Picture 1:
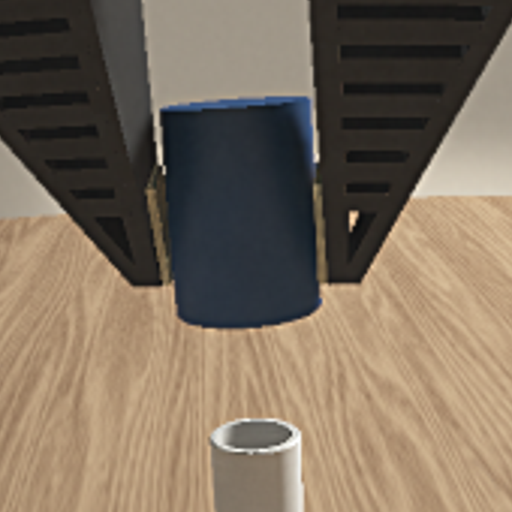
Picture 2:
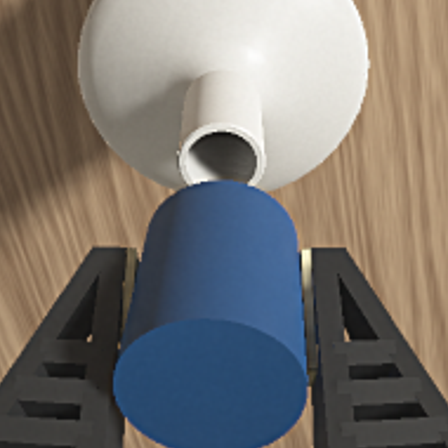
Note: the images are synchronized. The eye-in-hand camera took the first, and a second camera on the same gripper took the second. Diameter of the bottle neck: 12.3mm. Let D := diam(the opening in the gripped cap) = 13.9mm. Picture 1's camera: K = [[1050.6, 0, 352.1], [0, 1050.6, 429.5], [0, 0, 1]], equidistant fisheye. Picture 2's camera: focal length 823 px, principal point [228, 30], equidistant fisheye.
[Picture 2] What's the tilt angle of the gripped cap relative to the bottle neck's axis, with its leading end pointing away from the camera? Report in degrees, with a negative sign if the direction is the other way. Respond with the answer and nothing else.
1
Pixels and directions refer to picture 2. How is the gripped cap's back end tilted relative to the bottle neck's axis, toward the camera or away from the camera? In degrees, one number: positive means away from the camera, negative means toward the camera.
-1
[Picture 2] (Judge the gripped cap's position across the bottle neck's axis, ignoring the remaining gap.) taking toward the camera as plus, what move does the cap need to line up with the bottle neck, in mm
+1.6 mm
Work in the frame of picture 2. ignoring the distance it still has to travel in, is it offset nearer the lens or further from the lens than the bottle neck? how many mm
further from the lens, 1.6 mm
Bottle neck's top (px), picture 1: [254, 434]
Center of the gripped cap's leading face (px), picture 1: [249, 309]
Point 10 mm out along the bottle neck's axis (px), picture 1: [251, 365]
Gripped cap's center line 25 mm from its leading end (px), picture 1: [235, 114]
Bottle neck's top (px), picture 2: [221, 163]
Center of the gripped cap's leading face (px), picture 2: [221, 245]
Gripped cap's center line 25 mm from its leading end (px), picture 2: [210, 382]
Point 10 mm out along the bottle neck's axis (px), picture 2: [220, 200]
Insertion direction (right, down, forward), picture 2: [0.00, -0.34, 0.94]
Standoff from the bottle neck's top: 18.0 mm
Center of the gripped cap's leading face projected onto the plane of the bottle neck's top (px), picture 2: [222, 172]
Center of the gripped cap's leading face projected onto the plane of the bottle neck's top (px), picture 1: [255, 439]
